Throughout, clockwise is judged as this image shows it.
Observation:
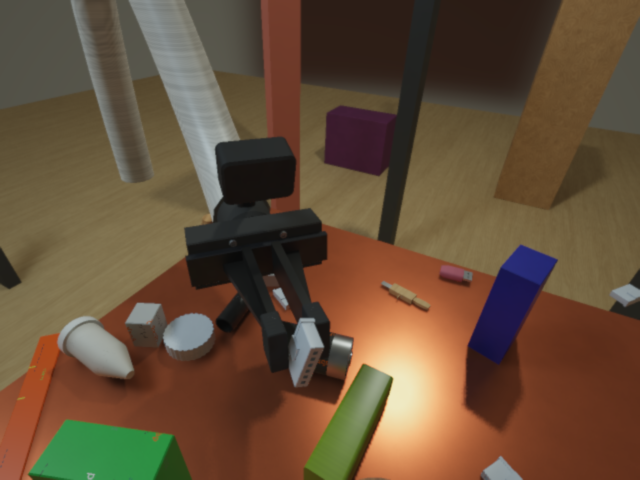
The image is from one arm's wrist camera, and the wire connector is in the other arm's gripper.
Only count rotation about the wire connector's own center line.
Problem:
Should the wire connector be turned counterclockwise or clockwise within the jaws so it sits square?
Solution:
Counterclockwise
